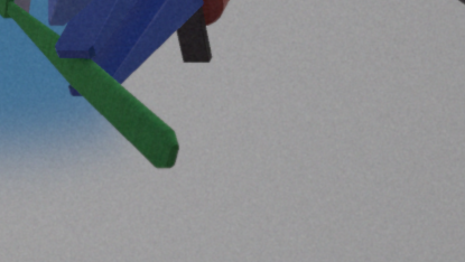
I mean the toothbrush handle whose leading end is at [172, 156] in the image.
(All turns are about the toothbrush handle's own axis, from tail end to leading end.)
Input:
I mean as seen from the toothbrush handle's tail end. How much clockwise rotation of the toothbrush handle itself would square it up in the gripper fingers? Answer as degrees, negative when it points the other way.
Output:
+24
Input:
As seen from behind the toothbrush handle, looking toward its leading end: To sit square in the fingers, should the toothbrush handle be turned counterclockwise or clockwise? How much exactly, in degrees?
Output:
Clockwise, 24 degrees
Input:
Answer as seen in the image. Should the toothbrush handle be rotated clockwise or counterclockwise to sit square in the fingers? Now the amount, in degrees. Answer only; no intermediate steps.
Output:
Counterclockwise, 24 degrees
